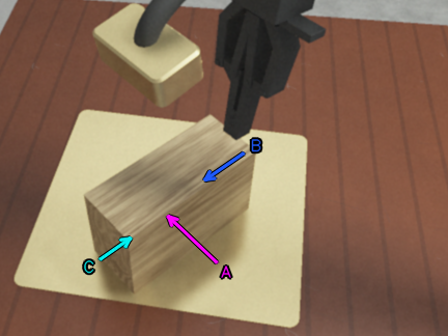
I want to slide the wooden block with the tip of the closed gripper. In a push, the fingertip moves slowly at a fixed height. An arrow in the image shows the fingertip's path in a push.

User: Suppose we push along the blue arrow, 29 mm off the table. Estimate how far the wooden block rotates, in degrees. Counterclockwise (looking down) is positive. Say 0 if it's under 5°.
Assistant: 0
